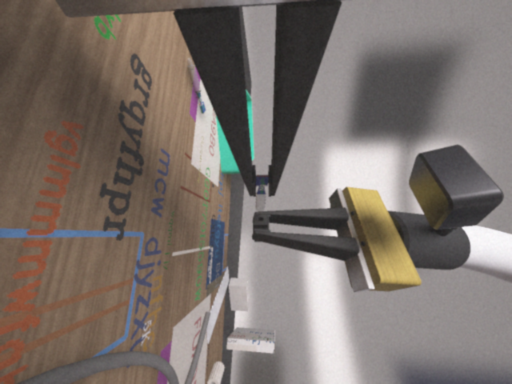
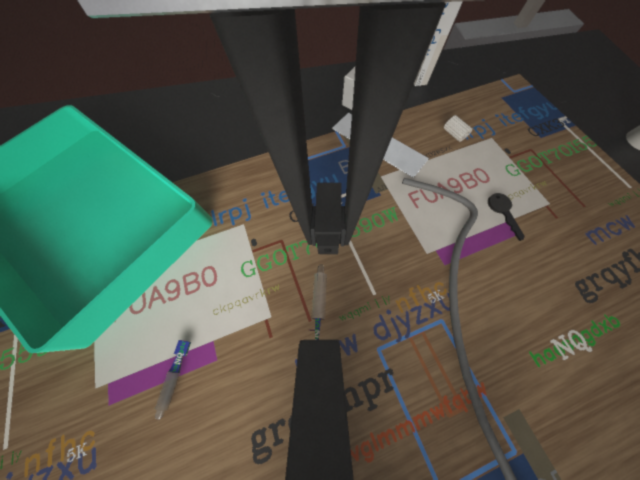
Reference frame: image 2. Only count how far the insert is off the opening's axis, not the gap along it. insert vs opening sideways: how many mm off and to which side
4 mm, left
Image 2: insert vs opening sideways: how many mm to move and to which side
4 mm, right
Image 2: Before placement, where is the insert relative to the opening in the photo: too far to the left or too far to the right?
It's too far to the left.
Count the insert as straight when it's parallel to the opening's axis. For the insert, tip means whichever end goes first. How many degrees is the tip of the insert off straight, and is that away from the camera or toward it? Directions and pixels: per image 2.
4°, away from the camera
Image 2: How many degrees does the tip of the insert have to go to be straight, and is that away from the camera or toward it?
4°, toward the camera
